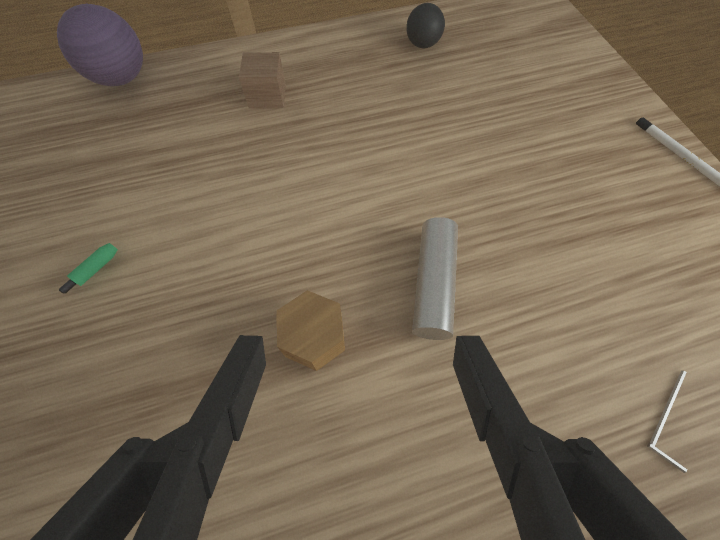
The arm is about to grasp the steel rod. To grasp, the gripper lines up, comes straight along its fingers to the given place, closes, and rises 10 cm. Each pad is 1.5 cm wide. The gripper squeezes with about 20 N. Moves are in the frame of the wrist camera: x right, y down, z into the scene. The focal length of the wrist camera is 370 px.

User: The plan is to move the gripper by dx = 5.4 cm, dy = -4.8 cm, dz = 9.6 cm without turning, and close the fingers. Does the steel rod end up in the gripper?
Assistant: No

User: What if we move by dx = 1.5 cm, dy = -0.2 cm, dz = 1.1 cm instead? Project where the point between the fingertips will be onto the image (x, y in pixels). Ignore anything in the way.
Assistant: (391, 341)

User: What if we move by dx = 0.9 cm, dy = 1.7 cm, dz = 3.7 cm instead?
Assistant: (375, 367)
